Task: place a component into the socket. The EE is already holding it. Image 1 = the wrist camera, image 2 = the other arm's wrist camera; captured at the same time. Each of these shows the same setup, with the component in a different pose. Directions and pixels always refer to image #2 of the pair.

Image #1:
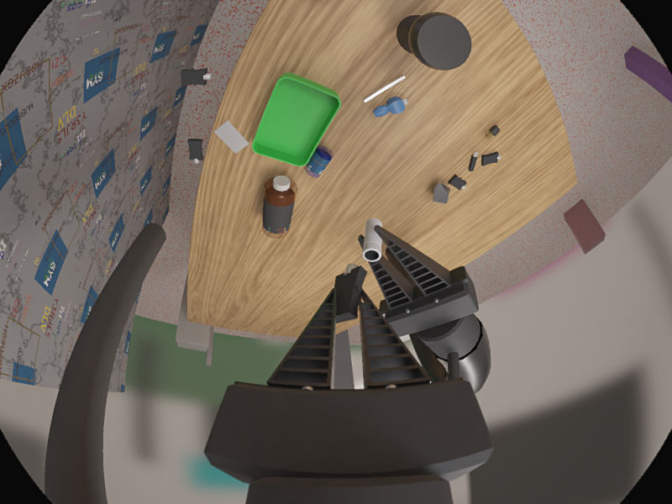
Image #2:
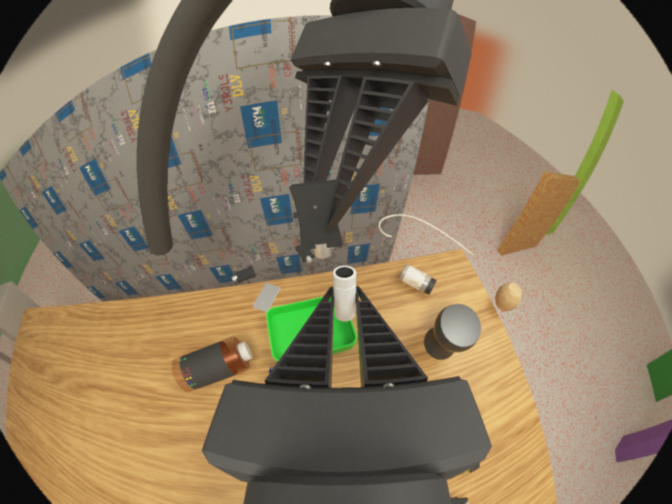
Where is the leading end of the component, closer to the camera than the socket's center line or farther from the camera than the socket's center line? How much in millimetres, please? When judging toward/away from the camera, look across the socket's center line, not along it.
6.7 mm farther
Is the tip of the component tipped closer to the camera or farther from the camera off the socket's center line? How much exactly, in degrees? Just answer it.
3° closer

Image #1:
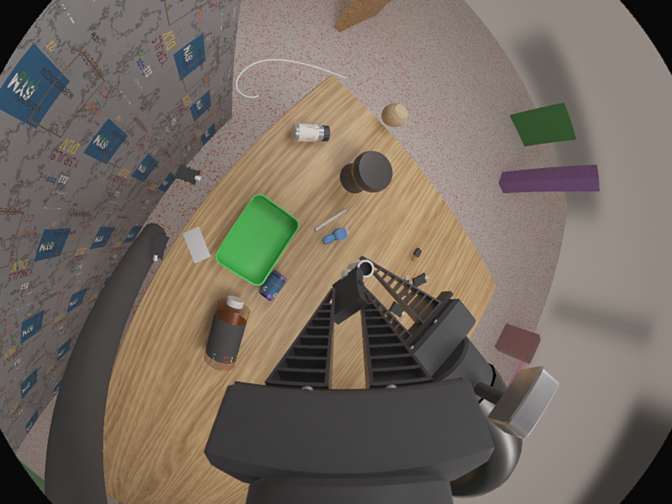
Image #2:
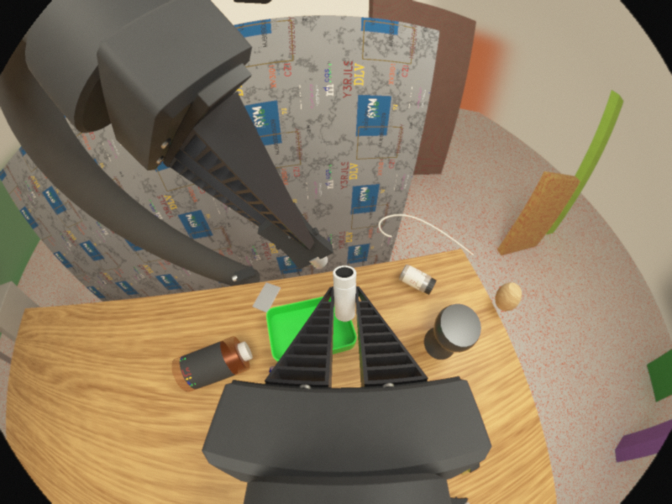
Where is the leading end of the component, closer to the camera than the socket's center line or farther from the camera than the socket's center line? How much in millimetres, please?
8.6 mm farther
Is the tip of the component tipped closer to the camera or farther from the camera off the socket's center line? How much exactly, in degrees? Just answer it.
16° farther

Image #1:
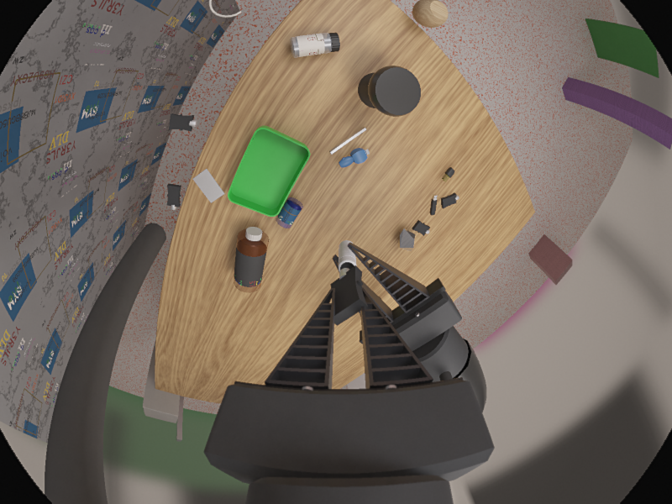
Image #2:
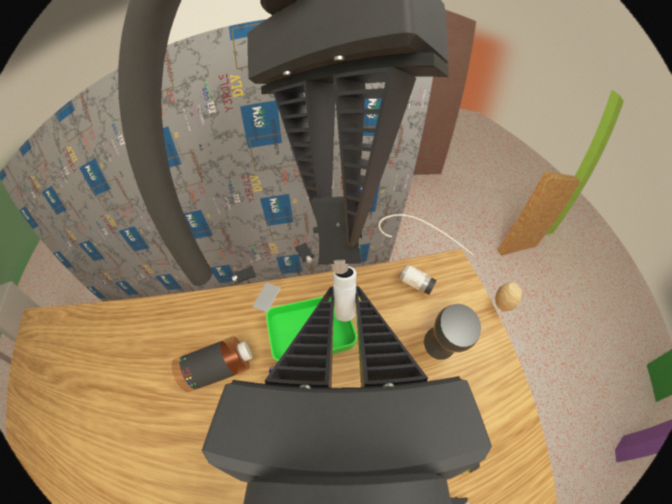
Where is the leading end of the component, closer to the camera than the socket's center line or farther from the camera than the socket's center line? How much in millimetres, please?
0.8 mm closer
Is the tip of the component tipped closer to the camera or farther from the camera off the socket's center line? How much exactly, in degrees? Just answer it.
2° farther

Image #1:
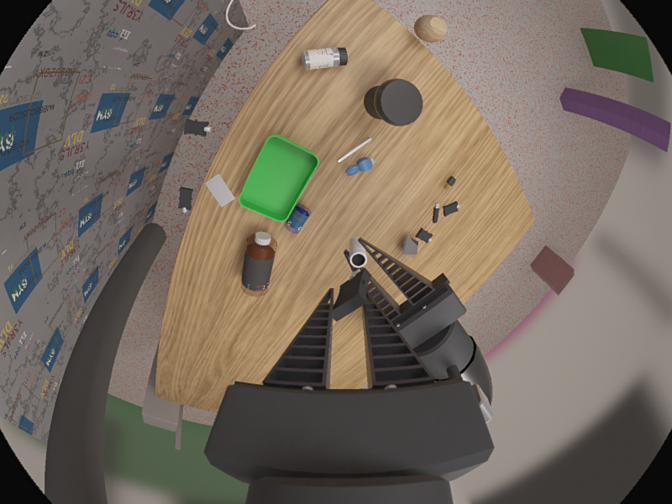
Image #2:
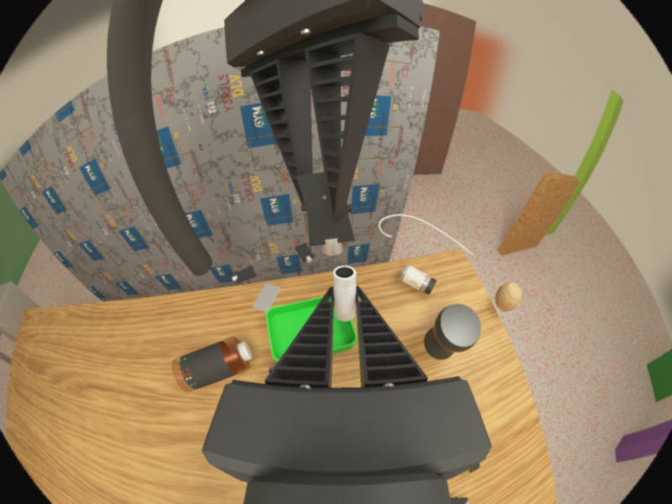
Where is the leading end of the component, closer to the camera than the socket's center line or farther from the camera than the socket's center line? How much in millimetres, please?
3.4 mm closer
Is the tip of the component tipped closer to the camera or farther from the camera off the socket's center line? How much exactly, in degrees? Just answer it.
9° closer
